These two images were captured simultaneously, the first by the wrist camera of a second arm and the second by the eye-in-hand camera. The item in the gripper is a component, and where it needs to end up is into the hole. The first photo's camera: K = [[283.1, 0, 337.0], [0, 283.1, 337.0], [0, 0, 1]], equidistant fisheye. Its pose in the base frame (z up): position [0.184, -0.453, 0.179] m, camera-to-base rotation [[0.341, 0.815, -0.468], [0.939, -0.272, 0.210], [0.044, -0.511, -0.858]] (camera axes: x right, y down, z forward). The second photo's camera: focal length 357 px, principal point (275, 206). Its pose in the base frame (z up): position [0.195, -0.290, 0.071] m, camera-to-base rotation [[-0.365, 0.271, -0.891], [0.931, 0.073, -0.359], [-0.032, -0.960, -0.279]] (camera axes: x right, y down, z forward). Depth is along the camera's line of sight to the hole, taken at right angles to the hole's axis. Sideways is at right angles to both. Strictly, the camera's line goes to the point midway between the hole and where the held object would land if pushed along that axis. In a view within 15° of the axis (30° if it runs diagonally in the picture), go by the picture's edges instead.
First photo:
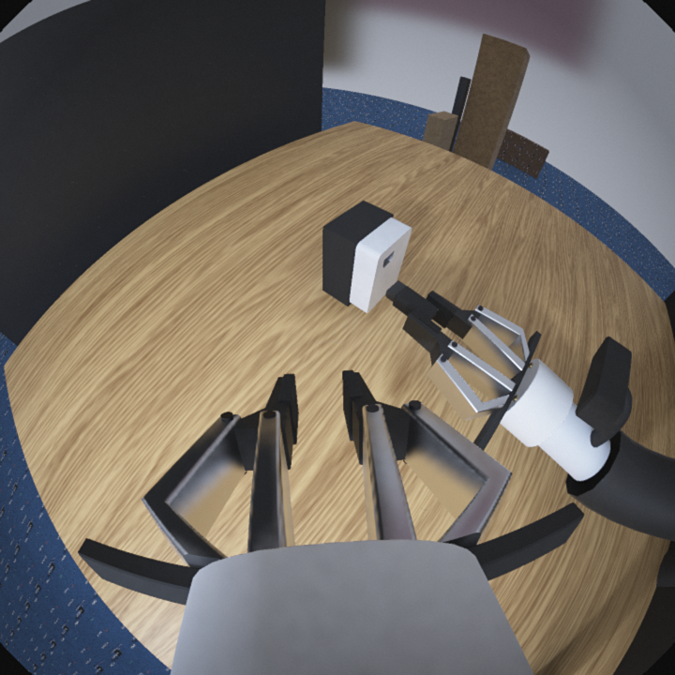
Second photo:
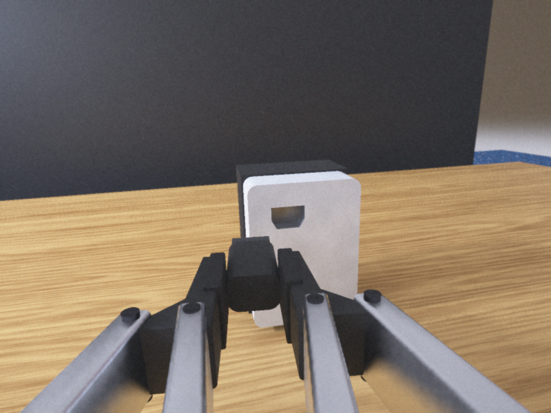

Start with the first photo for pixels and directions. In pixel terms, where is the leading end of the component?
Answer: (391, 289)
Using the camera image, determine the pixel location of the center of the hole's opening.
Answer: (388, 260)
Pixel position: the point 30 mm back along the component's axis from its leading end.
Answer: (421, 311)
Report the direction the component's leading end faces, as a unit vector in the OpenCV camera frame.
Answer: [-0.72, -0.61, 0.33]
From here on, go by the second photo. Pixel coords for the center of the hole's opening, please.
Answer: (288, 217)
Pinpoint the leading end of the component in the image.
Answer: (251, 248)
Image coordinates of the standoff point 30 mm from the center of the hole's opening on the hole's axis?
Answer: (303, 239)
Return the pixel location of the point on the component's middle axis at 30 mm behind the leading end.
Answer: (253, 279)
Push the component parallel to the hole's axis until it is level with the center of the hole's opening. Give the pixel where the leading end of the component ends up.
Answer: (247, 234)
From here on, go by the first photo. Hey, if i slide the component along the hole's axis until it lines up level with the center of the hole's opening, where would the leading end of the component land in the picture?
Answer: (373, 278)
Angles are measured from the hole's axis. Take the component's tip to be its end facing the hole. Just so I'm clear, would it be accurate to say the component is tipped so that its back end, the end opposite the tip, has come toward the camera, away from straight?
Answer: Yes
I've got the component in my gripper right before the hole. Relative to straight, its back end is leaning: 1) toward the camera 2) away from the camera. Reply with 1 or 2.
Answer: 1
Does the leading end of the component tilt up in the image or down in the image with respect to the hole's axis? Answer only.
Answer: Up
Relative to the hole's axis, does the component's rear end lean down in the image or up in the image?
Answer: Down
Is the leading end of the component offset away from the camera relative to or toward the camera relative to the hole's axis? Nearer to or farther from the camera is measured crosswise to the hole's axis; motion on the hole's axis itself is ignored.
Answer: Toward
